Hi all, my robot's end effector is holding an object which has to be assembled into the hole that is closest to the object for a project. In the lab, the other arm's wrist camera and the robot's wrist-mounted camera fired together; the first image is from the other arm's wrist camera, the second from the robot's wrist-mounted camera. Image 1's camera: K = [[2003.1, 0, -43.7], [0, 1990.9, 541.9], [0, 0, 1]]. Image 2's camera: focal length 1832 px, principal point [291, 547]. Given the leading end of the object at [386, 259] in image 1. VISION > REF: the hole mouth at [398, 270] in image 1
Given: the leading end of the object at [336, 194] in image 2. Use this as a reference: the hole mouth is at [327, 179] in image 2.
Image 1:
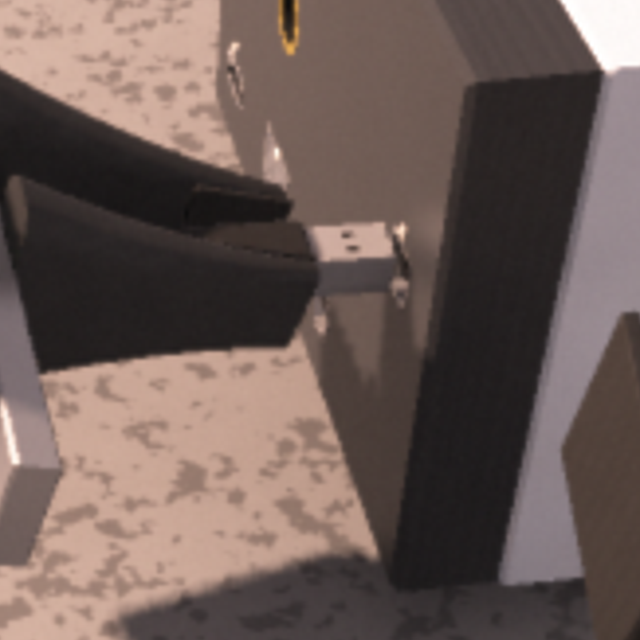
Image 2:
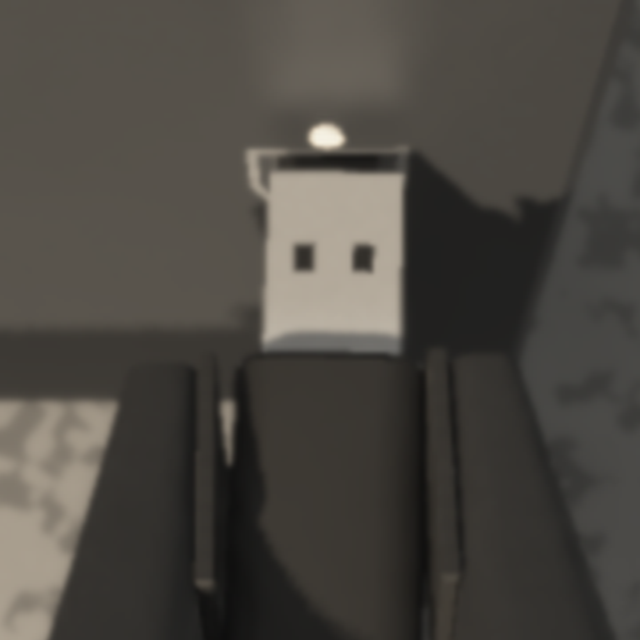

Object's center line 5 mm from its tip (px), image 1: [352, 262]
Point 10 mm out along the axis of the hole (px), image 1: [330, 277]
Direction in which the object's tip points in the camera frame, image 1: [1.00, -0.07, 0.03]
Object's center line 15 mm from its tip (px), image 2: [329, 425]
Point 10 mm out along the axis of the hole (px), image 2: [327, 328]
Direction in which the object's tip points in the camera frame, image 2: [0.03, -0.97, 0.23]
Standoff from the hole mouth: 2 mm
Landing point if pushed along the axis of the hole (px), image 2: [336, 162]
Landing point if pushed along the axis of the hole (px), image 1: [401, 258]
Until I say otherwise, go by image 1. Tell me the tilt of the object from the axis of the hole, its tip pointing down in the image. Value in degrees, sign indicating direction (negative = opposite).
+2
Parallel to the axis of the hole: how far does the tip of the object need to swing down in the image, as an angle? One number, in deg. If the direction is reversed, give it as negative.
-2
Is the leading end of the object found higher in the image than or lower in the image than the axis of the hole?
Higher
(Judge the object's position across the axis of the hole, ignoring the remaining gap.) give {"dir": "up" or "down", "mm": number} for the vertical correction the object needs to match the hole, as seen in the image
{"dir": "down", "mm": 2}
